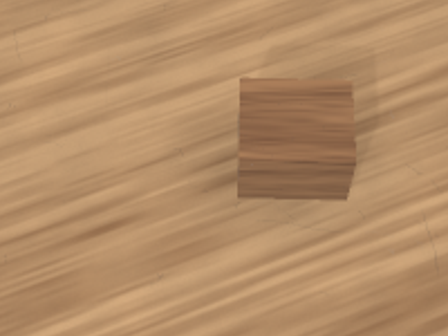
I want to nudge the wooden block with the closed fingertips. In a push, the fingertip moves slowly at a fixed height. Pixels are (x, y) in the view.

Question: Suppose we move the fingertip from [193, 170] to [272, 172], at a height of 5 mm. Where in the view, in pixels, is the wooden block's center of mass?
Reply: [294, 139]

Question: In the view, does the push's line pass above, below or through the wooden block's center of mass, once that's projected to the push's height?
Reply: Below it

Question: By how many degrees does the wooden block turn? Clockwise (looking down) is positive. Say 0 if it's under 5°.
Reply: -7
